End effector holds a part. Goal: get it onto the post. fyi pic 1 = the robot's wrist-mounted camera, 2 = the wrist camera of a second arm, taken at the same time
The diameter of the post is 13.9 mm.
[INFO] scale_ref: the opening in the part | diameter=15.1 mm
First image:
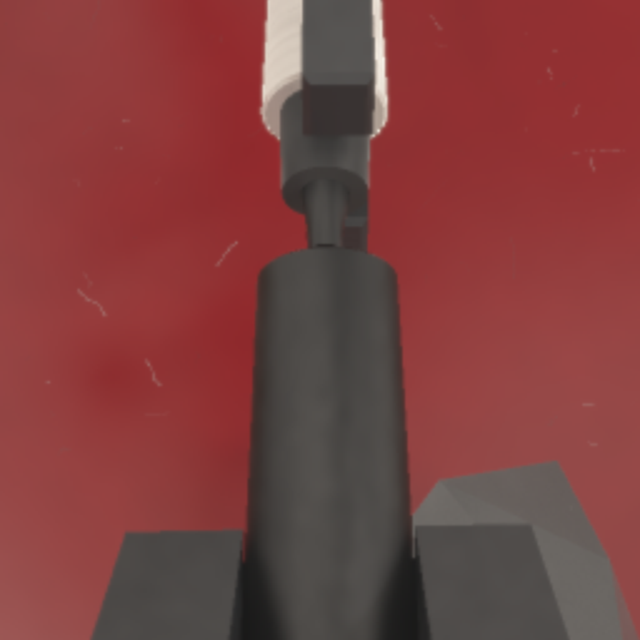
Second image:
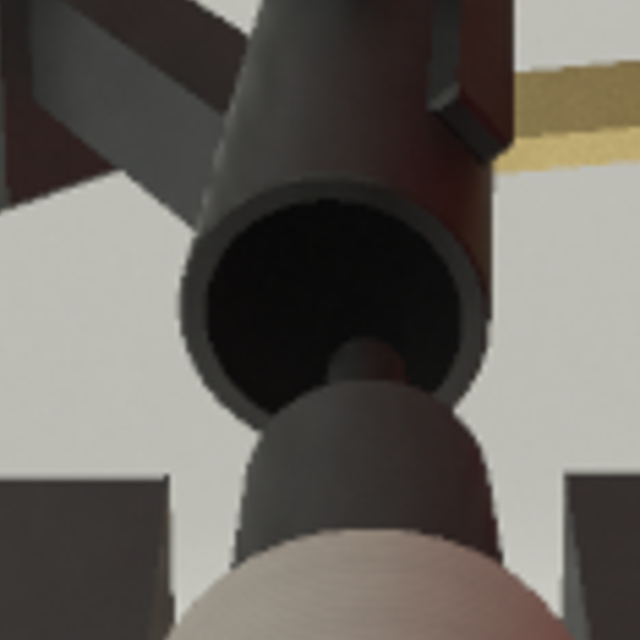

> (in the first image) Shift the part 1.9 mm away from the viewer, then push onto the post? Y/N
No. Swing the part's tail end 4.3° toward the viewer, pivoting on its leading end. Then make that move, and slide it straight on.
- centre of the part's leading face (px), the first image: [327, 280]
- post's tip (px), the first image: [325, 252]
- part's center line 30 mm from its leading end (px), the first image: [329, 525]
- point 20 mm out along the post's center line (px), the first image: [326, 391]
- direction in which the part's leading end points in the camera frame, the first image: [-0.02, -0.79, 0.62]
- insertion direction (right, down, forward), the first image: [-0.02, -0.74, 0.67]
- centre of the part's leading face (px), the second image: [333, 318]
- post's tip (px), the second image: [366, 371]
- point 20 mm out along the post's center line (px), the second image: [364, 186]
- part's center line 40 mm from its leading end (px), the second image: [378, 20]
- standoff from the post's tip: 5.6 mm
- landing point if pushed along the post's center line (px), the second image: [332, 376]
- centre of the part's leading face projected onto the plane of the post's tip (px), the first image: [327, 244]
